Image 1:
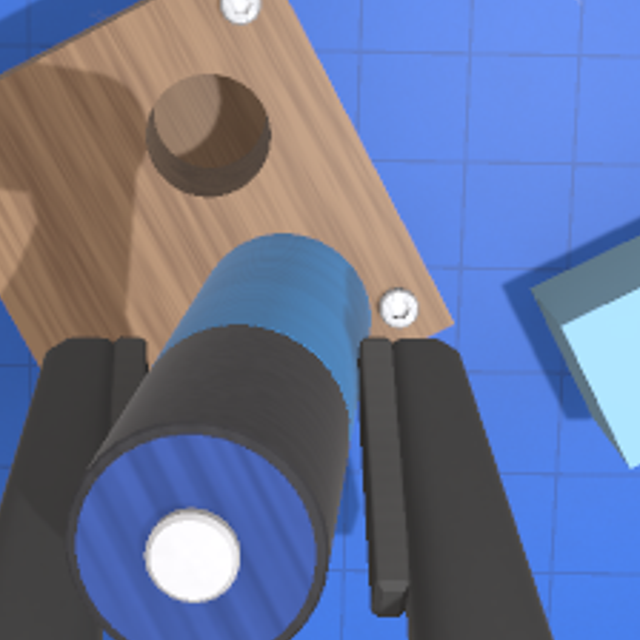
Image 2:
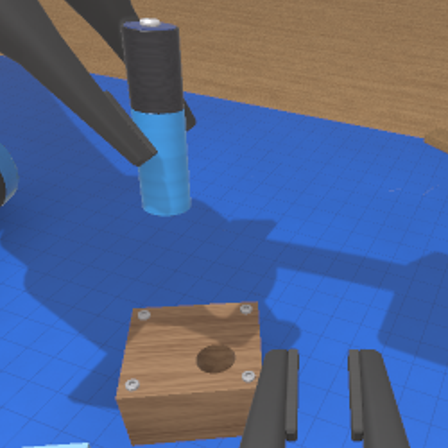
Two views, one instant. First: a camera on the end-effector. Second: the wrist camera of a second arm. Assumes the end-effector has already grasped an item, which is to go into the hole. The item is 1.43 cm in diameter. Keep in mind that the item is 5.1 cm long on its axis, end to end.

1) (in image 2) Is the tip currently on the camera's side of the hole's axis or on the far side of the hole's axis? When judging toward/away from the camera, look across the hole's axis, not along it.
Camera's side
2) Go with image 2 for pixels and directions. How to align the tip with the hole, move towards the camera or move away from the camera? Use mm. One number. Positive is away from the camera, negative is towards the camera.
2.6
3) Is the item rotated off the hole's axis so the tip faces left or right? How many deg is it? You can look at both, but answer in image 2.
4.0° left
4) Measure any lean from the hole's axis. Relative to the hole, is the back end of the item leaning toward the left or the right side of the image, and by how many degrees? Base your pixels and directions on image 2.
Toward the right side, 4.0 degrees
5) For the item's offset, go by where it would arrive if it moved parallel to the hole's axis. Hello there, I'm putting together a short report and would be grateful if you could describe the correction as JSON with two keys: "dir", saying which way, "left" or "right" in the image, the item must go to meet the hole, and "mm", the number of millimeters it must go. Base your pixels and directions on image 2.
{"dir": "right", "mm": 8.4}
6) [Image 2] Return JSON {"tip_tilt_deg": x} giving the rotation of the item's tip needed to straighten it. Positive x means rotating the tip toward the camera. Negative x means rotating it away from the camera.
{"tip_tilt_deg": -6.6}
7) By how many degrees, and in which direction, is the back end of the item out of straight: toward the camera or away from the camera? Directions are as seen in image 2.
6.6°, away from the camera
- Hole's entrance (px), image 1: (208, 135)
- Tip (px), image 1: (285, 316)
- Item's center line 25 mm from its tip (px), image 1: (249, 407)
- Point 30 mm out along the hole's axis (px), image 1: (206, 172)
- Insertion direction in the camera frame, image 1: [-0.02, -0.17, 0.98]
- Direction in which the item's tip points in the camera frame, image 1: [0.12, -0.18, 0.98]
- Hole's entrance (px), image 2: (215, 358)
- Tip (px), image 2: (167, 206)
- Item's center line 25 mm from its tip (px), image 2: (159, 124)
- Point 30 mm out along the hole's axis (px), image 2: (208, 303)
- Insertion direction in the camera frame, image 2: [-0.04, 0.75, 0.67]
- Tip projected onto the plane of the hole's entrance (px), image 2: (195, 366)
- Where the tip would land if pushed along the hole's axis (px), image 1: (263, 177)
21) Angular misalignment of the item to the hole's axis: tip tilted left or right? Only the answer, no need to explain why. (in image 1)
Right
